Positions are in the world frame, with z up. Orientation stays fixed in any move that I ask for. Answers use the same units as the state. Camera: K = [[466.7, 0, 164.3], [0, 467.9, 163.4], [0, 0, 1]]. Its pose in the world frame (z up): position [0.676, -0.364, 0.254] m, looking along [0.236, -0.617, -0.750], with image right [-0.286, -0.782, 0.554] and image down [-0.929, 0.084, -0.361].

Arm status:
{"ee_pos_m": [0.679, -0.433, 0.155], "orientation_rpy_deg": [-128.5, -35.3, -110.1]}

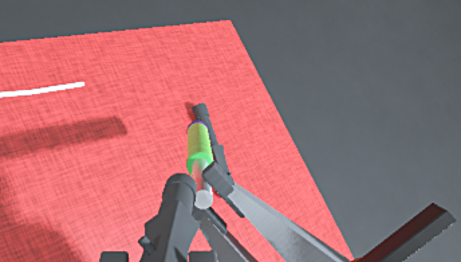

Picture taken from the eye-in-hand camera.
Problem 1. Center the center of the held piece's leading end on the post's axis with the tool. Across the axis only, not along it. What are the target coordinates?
[0.672, -0.440, 0.157]
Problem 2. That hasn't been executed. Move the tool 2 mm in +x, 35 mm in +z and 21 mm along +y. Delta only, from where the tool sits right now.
[0.002, 0.021, 0.035]
